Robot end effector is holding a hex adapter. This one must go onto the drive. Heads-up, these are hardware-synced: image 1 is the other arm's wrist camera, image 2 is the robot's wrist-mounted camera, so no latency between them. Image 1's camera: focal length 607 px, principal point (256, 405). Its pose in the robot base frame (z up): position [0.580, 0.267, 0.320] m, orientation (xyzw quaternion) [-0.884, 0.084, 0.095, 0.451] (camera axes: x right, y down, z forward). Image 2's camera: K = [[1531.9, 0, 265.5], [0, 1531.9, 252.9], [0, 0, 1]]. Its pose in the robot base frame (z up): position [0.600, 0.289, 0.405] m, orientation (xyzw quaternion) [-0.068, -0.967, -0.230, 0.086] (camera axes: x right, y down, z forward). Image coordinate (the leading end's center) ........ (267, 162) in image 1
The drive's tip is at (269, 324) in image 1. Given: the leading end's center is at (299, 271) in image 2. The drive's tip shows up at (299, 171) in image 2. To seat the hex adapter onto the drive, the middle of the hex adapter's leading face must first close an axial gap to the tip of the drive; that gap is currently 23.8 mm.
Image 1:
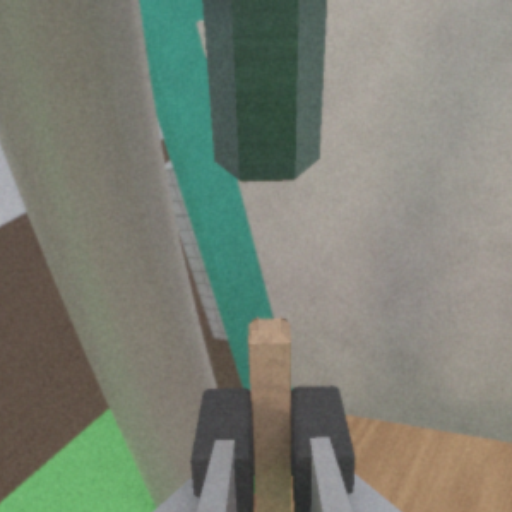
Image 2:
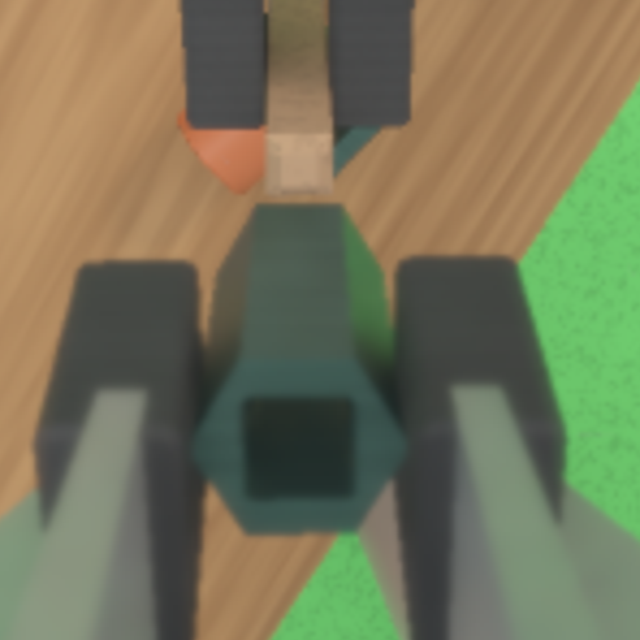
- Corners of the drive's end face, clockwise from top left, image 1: (252, 316), (286, 315), (287, 332), (252, 333)
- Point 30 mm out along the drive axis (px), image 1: (264, 104)
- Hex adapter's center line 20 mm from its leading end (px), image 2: (299, 370)
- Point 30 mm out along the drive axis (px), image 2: (303, 334)
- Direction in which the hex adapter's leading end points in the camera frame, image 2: [0.02, -0.32, 0.95]
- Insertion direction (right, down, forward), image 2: [0.01, -0.46, 0.89]
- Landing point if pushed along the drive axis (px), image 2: (297, 150)
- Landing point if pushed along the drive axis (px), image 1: (270, 331)

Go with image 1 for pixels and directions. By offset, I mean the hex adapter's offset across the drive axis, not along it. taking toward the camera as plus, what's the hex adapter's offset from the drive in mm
+2.1 mm

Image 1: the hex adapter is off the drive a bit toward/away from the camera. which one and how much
toward, 2.1 mm

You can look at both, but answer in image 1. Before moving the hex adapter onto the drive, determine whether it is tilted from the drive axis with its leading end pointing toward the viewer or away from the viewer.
Away
